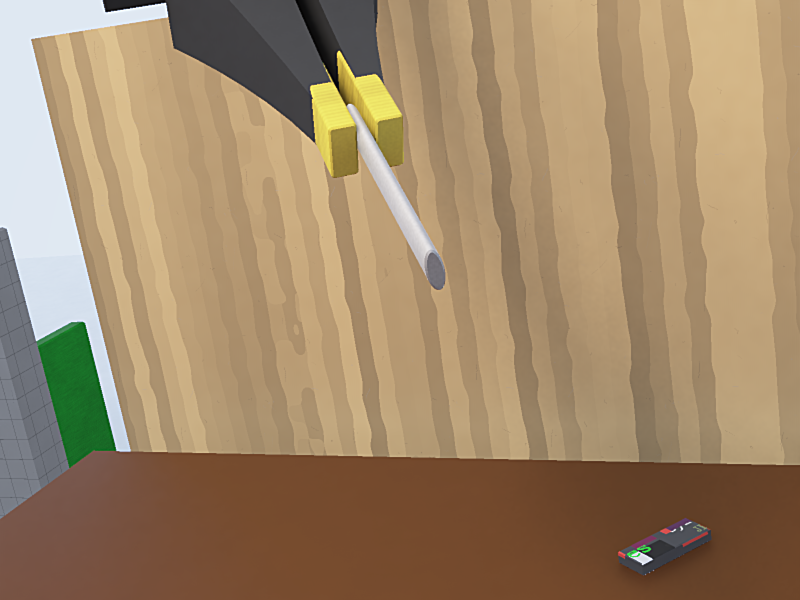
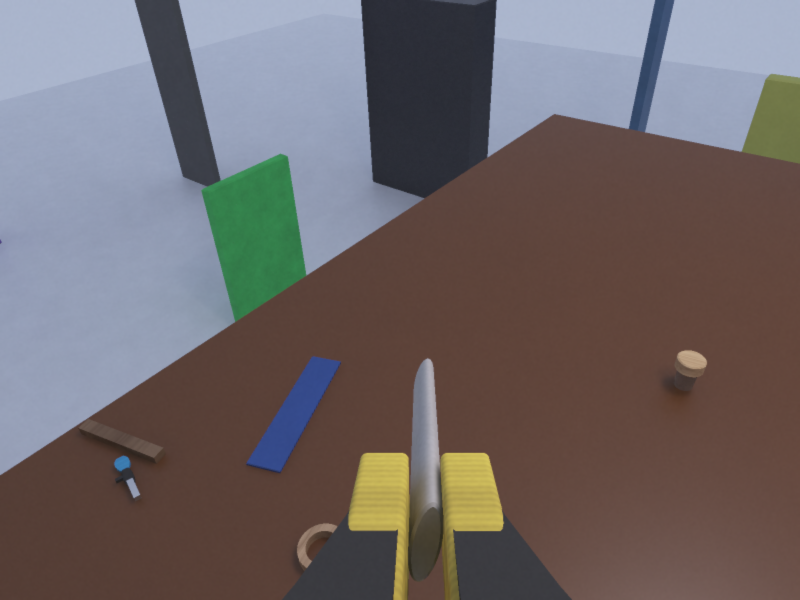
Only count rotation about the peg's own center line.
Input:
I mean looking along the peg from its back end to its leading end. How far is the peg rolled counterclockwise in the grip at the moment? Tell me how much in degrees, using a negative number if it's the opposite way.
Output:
-12
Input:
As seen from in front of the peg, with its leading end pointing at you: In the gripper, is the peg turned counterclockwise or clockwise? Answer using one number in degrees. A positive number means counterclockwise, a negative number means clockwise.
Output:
12
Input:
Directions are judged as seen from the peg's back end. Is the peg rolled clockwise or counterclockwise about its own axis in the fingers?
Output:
clockwise
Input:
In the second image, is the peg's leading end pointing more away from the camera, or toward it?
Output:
away
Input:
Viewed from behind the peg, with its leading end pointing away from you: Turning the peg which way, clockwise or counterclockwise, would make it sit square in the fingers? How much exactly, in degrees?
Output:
counterclockwise, 12°
